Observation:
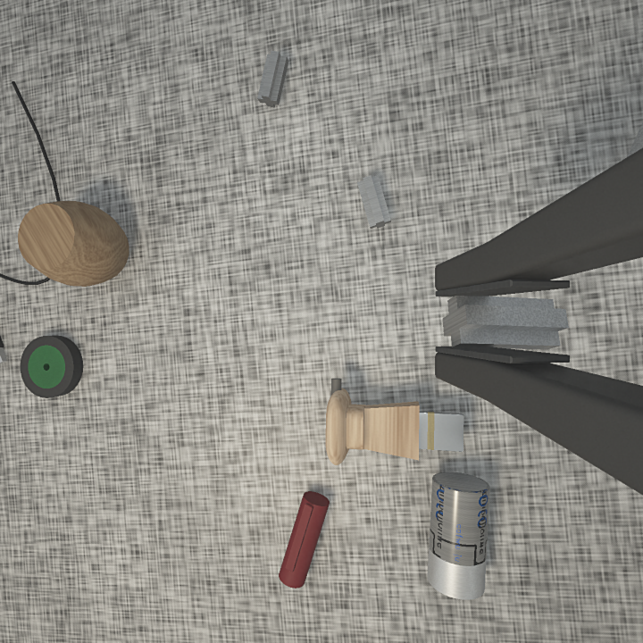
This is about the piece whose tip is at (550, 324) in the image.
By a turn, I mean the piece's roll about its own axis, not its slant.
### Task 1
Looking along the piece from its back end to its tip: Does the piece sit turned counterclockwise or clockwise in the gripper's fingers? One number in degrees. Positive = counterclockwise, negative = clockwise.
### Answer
+15
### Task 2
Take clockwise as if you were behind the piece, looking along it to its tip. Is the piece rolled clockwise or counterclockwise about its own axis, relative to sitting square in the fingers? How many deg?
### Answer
15° counterclockwise
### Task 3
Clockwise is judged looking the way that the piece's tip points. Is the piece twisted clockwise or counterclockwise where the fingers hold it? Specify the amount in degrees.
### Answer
15° counterclockwise
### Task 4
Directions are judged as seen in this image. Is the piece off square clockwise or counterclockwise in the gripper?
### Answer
Counterclockwise
